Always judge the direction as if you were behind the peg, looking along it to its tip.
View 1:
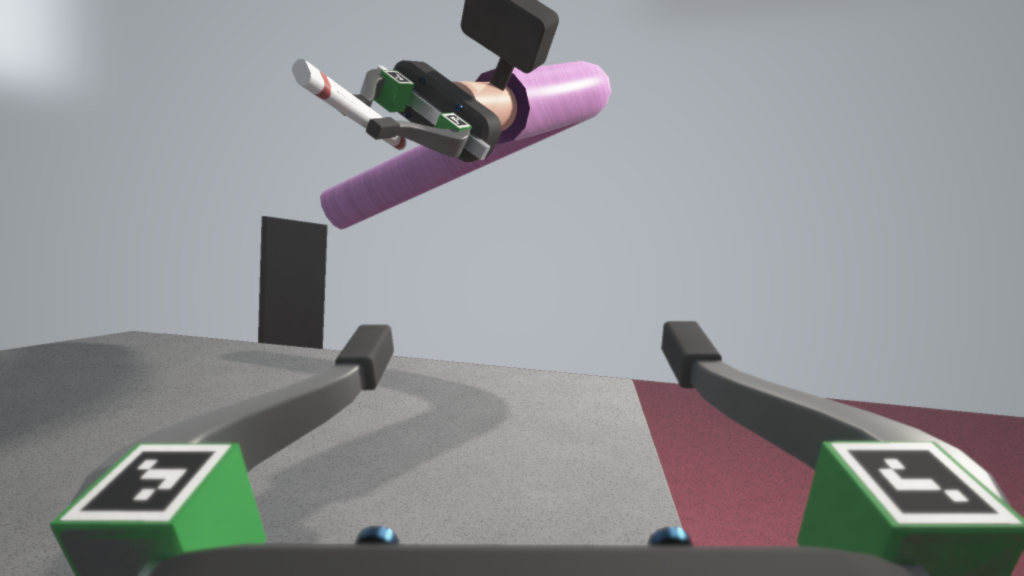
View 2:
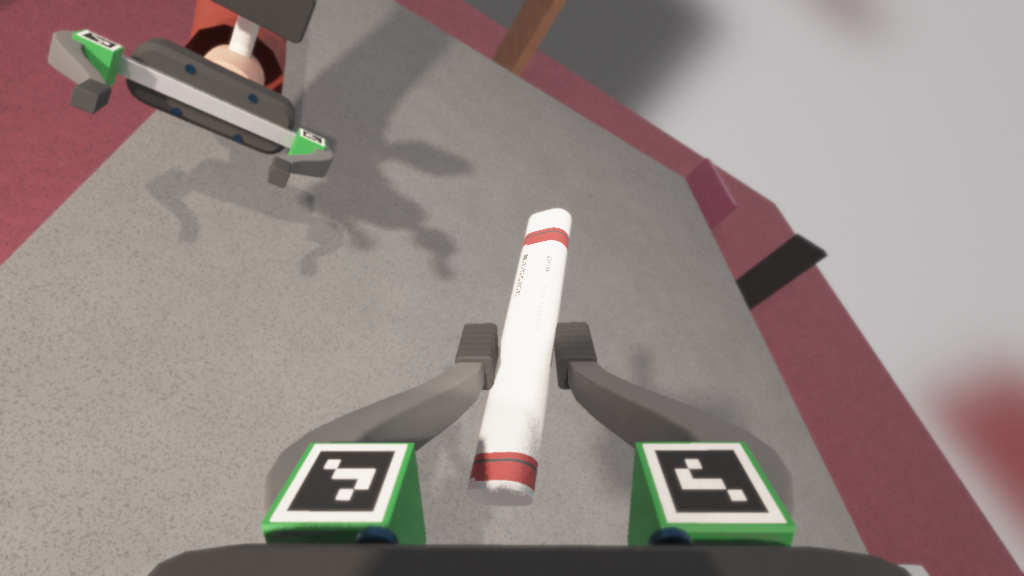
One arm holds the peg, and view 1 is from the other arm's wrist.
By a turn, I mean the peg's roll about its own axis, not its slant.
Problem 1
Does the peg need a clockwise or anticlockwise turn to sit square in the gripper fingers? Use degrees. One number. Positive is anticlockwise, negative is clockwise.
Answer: -23
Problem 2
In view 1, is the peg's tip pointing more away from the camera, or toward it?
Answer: Toward
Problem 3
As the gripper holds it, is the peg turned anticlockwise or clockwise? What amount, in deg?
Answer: Anticlockwise, 23 deg
